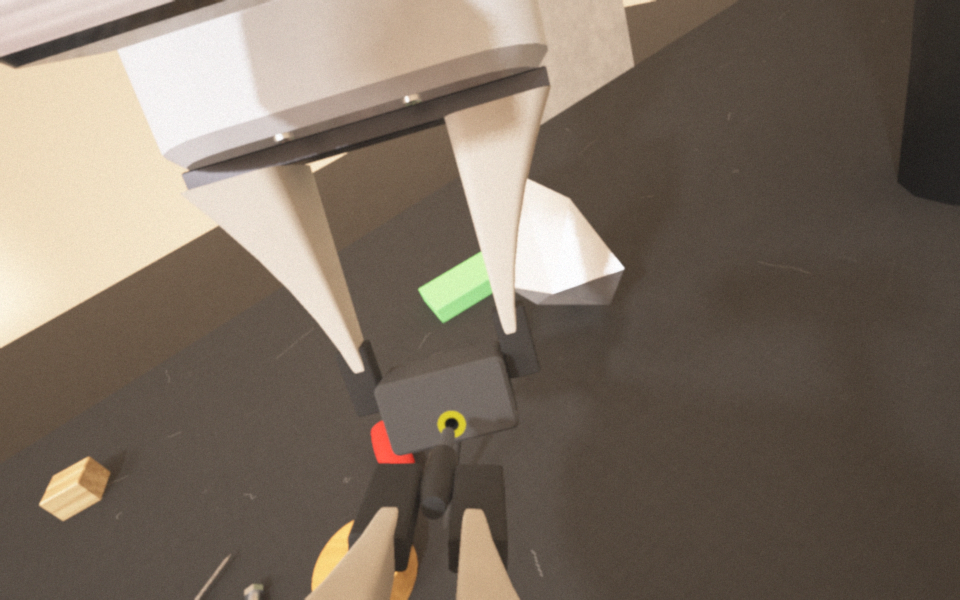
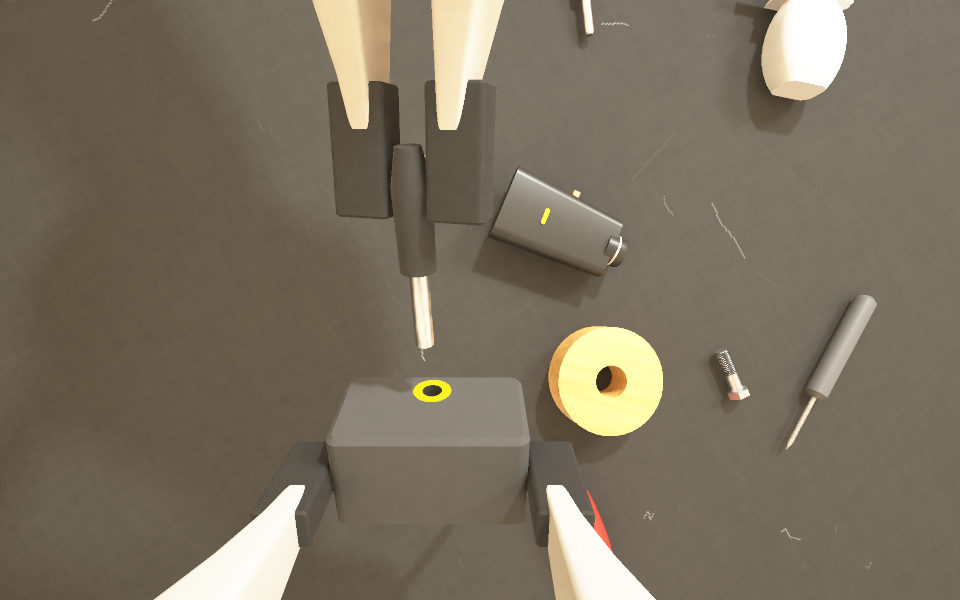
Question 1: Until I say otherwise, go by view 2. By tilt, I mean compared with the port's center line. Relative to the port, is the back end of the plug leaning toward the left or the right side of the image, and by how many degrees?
Toward the left side, 2 degrees
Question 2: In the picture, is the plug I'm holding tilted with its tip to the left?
No
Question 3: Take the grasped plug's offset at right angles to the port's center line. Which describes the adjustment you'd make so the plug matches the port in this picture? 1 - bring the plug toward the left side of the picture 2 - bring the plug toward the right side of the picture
2
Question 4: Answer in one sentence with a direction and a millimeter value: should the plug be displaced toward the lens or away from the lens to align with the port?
It should be displaced 2.7 mm away from the lens.
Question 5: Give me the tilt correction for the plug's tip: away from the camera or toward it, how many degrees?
Toward the camera, 3°
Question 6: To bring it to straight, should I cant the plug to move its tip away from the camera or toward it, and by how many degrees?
Tip toward the camera, 3°
